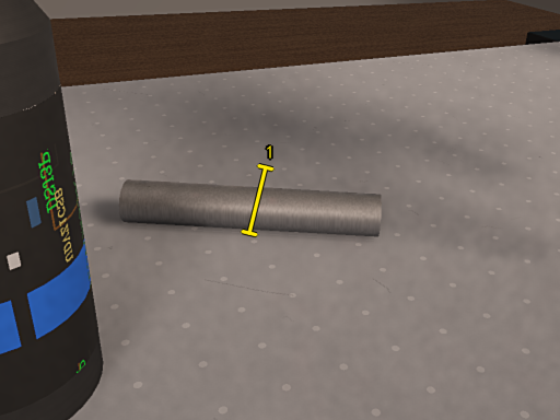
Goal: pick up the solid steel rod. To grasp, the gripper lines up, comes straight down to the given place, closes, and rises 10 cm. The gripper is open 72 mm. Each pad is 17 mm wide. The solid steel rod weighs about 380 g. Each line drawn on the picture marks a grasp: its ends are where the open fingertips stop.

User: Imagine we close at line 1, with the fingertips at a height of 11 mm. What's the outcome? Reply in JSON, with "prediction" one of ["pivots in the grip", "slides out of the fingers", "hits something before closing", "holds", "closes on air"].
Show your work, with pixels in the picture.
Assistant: Open fingertips: (265, 167) and (249, 233)
Way in: clear.
The fingers overlap it by 11 mm from their tips.
Width at the pads: 21 mm
Once gripped, the pads press on it about 5° from head-on.
Weight: about 380 g
Center of mass: (253, 208), 1 mm horizontally from the middle of where it's gripped
The pads can hold that.
Answer: {"prediction": "holds"}
